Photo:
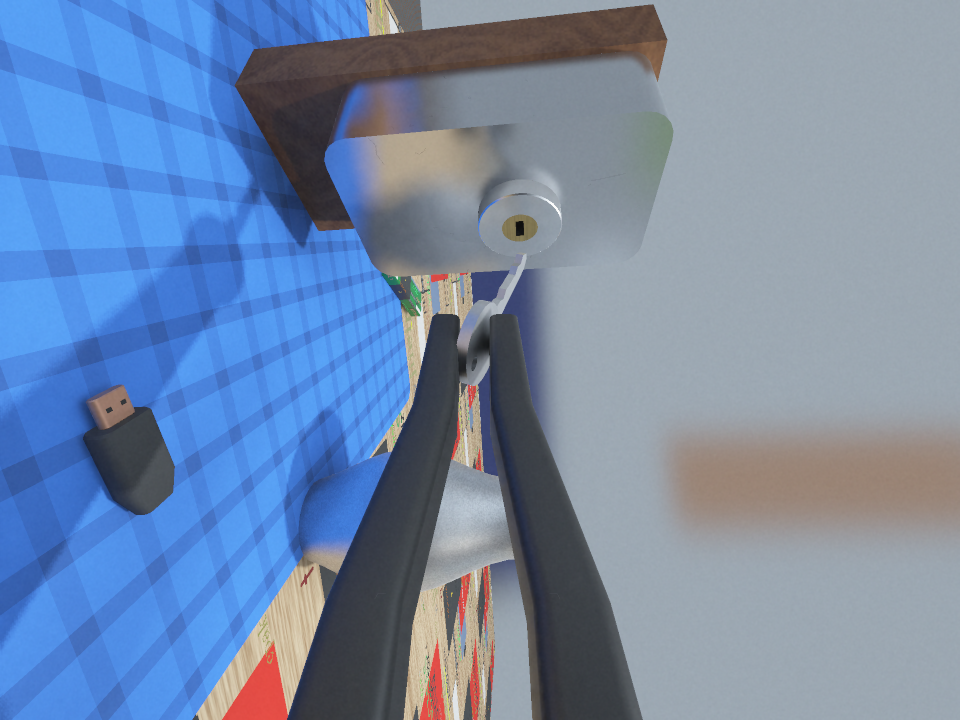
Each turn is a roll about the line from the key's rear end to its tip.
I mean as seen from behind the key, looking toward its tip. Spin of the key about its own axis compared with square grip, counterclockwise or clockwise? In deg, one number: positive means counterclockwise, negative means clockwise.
7

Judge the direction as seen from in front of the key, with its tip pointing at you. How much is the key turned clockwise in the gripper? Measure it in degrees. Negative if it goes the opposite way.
7

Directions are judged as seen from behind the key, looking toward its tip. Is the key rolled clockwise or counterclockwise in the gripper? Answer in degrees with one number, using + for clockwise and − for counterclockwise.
-7
